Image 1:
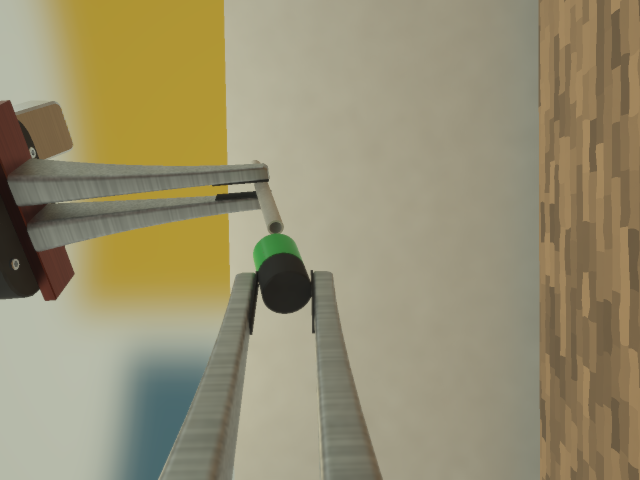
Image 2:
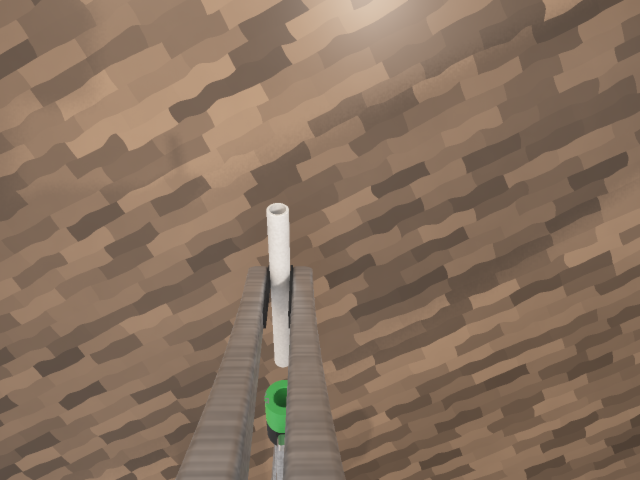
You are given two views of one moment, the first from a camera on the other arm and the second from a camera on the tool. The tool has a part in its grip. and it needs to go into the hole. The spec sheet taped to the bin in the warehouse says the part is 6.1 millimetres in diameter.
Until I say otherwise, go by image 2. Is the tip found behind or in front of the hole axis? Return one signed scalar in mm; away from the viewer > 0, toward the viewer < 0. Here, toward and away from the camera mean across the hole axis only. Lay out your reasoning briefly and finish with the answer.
Image 2: tip at (283, 360), hole at (284, 396)
Image 1: tip at (275, 227), hole at (275, 253)
Let g be the gap along the axis, d the offset away from image 2's camera, and s the offset to the right in image 2
s ≈ 0.0 mm
In image 2 it looks 12.4 mm out along the axis: 0.54 g + 0.84 d = 12.4
In image 1 it looks 2.7 mm across the axis (right is positive): 0.98 d + 0.2 s = 2.7
Solving: g = 18.7 mm, d = 2.8 mm
Final answer: 2.8
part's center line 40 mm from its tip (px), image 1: (261, 186)
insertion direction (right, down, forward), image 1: [0.22, 0.46, -0.86]
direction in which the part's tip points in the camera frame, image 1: [0.22, 0.46, -0.86]
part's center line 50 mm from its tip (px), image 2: (279, 254)
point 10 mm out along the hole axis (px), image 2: (284, 381)
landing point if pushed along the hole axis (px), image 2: (284, 390)
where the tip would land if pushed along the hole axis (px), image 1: (283, 252)
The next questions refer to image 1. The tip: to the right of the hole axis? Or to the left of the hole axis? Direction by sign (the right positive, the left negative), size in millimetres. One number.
2.7
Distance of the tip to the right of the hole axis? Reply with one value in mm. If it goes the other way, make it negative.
2.7
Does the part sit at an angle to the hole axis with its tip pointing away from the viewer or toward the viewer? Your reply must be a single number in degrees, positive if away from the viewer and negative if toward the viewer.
0
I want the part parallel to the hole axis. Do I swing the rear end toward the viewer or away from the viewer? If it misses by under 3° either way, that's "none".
none
